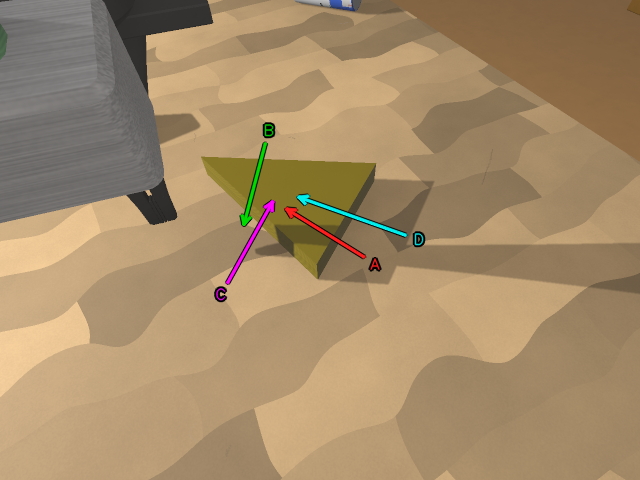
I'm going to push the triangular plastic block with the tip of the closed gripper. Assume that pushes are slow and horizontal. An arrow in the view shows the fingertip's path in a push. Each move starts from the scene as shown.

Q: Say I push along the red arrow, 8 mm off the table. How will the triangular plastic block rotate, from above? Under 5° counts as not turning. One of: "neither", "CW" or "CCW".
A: CW

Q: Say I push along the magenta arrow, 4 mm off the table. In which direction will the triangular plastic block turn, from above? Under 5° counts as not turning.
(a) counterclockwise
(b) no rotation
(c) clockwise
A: c
